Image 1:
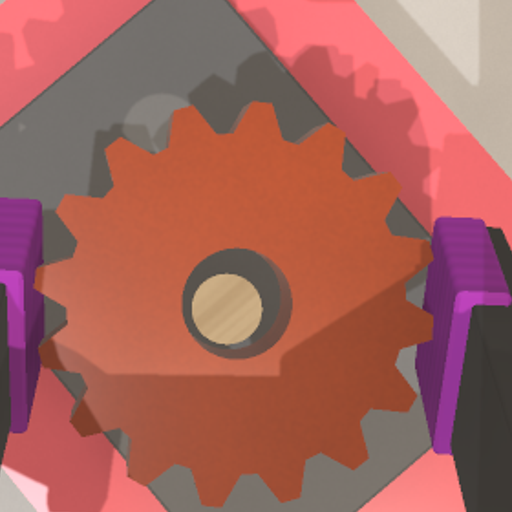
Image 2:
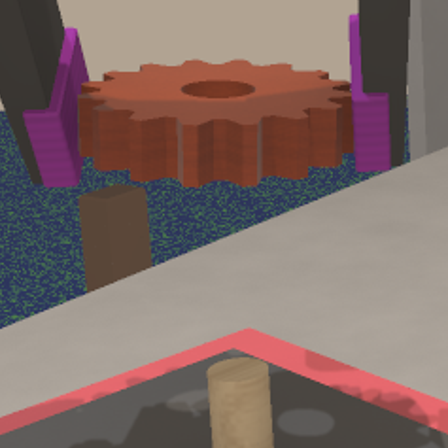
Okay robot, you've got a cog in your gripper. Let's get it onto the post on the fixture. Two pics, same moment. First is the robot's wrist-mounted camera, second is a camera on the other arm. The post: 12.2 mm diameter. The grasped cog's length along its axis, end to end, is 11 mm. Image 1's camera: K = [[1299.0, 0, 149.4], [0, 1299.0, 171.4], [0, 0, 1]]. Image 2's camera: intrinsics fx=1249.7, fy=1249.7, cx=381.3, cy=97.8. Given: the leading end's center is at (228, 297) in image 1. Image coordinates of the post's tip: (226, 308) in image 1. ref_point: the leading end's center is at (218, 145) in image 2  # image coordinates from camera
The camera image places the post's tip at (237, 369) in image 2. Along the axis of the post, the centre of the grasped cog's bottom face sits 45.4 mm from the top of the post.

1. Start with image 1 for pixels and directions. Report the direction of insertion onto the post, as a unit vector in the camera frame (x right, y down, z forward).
[0.03, 0.08, 1.00]

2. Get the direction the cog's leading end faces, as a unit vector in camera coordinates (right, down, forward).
[-0.03, 0.02, 1.00]

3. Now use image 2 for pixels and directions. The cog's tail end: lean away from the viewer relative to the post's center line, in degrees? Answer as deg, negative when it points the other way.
-4

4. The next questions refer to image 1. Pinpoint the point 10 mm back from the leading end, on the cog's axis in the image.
(236, 303)

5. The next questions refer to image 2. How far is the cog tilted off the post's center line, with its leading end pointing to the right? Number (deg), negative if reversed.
-4

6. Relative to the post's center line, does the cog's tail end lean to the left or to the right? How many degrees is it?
4 deg right

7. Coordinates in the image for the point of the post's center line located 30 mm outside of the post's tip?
(227, 224)

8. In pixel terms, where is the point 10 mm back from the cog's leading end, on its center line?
(218, 95)

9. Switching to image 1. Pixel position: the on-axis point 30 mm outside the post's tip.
(231, 313)

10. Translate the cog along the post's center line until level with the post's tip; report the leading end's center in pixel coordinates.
(222, 294)

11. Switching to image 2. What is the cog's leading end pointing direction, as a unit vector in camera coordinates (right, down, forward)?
[-0.03, 0.97, 0.24]

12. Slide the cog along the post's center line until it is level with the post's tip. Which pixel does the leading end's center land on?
(234, 364)

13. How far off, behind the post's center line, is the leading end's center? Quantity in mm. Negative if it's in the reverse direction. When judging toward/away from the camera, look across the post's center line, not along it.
3

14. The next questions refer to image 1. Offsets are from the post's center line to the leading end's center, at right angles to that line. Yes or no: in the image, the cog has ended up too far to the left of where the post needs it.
Yes

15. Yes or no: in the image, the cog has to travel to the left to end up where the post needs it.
No

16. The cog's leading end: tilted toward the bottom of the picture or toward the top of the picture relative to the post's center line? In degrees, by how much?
4 deg up

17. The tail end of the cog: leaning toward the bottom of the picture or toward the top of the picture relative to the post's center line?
down
